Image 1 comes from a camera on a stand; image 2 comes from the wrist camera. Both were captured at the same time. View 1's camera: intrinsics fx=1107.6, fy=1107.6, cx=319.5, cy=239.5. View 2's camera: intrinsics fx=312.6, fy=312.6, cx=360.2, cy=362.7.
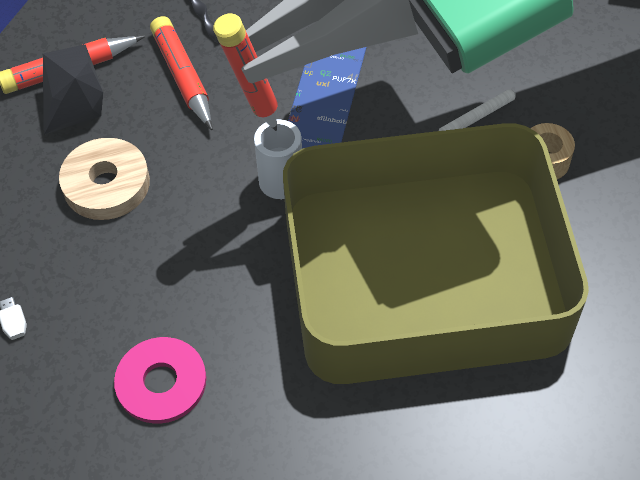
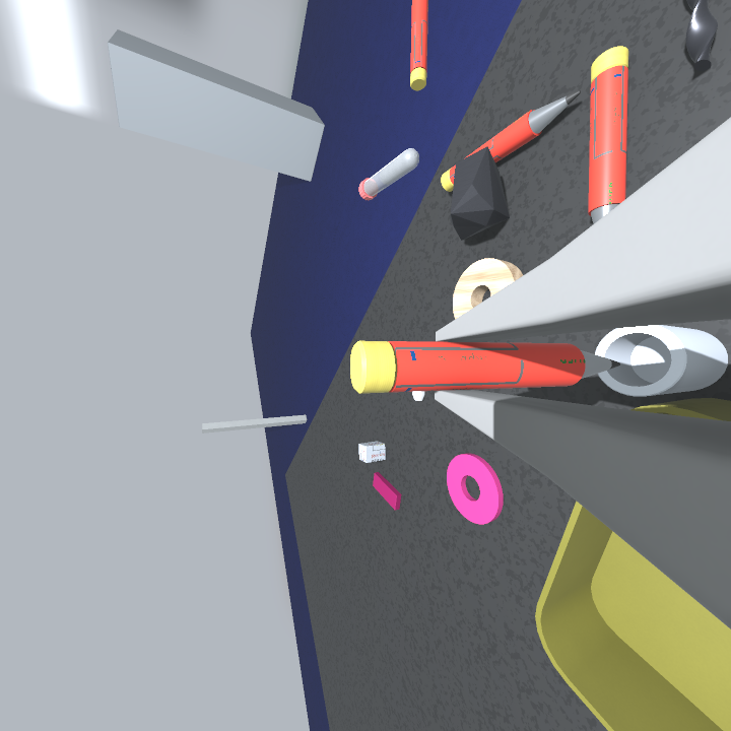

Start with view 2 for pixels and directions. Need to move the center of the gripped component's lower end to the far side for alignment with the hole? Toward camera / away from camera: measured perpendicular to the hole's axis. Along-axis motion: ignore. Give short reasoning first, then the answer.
View 2: leading end at (618, 364), hole at (635, 359)
View 1: leading end at (275, 129), hole at (277, 137)
Let g be the gap along the axis, d the offset away from view 2's camera, and s the offset downward in view 2
s ≈ 1.5 mm
In view 2 it looks 4.5 mm out along the axis: 0.35 g + 0.94 d - 0.01 s = 4.5
In view 1 it looks 4.4 mm out along the axis: 0.61 g - 0.27 d - 0.74 s = 4.4
Solving: g = 9.6 mm, d = 1.2 mm
So: No

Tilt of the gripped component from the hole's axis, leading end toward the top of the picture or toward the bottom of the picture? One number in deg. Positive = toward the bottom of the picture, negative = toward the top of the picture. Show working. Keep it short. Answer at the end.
Leading end at (618, 364)
50 mm back along its center line: (499, 365)
If it were straight, that would be at (529, 365)
The difference has a component of 0.7 px toward the bottom of the picture
At about 3.4 px/mm, that's 0.7 / 3.4 = 0.2 mm
Its tail end leans asin(0.2 / 50) = 0° that way
So: 0

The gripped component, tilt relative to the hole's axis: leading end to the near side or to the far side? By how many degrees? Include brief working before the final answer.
If it were straight, the gripped component would be seen about 22° from end-on
It's seen about 35° from end-on
Its tail end leans 35 - 22 = 13° to the far side, so its leading end points to the near side
So: 13° to the near side

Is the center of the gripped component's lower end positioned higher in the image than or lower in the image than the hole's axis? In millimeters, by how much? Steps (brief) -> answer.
Leading end at (618, 364), hole at (635, 359)
Gap along the axis ≈ 9.6 mm
Pushed straight in, it lands at (631, 363)
Its miss has a component of 4.2 px toward the bottom of the picture
Scale that way ≈ 2.73 px/mm
Offset = 4.2 / 2.73 = 1.5 mm
So: 1.5 mm lower
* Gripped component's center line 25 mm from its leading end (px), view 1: (264, 105)
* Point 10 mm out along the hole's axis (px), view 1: (276, 126)
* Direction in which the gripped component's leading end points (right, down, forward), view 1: [0.21, 0.44, 0.87]
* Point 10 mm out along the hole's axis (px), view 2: (621, 359)
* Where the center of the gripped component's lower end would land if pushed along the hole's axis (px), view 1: (276, 140)
